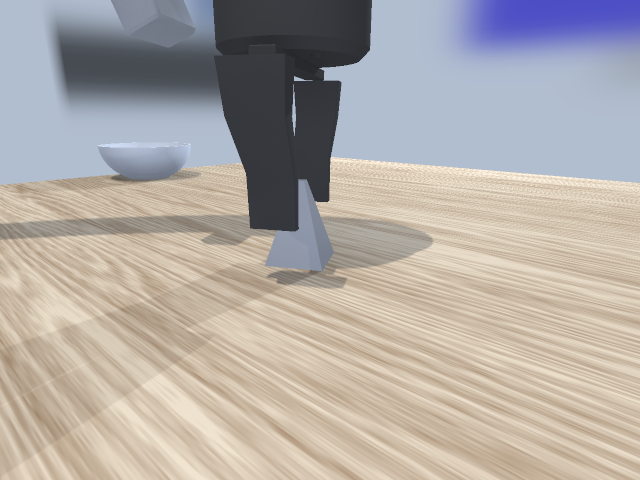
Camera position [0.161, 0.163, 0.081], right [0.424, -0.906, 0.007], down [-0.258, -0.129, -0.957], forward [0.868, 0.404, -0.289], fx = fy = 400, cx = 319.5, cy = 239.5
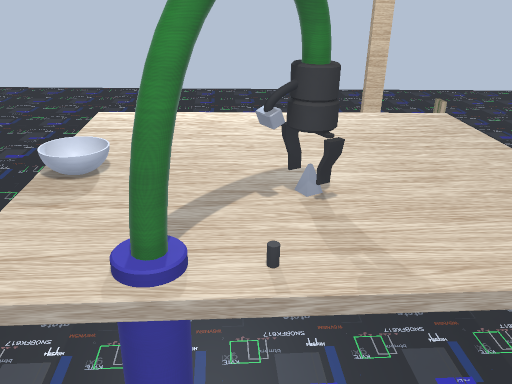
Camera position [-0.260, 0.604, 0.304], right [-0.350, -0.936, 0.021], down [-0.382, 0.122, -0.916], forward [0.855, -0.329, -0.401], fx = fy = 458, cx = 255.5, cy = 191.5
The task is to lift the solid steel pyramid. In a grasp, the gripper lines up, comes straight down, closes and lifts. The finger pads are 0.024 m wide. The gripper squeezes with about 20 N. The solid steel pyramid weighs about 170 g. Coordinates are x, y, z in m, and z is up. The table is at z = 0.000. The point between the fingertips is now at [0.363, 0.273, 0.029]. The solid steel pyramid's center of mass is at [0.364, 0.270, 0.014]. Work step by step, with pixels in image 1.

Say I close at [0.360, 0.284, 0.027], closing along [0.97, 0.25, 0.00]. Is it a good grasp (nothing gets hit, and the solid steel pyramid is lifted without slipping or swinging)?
Open fingertips: [256, 228] and [290, 202]
Their height above the table: 0.027 m
Way in: clear.
The fingers overlap it by 0.019 m from their tips.
Width at the pads: 0.017 m
Once gripped, the pads press on it about 15° from head-on.
Weight: about 170 g
Center of mass: [300, 236], 0.006 m horizontally from the middle of where it's gripped
The pads can hold that.
Answer: Yes
